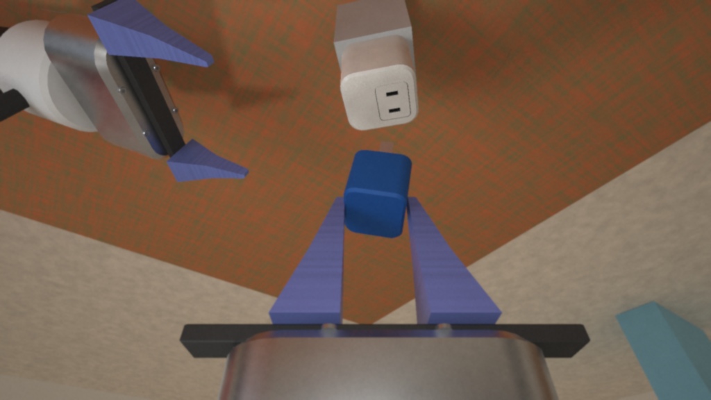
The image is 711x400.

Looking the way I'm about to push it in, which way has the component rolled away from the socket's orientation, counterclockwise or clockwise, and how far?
Clockwise, 12°.
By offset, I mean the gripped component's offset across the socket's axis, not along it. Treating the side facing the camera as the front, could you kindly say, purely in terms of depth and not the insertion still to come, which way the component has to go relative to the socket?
Toward the back
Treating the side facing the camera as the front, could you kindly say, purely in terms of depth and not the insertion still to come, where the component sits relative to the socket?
In front of it
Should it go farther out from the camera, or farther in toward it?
Farther out from the camera, 13 mm.
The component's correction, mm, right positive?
7 mm
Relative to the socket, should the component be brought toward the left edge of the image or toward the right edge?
It should be brought toward the right edge.
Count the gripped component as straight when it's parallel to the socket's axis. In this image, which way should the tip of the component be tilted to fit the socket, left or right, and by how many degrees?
Left, 11 degrees
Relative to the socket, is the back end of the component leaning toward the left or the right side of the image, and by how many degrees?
Toward the left side, 11 degrees
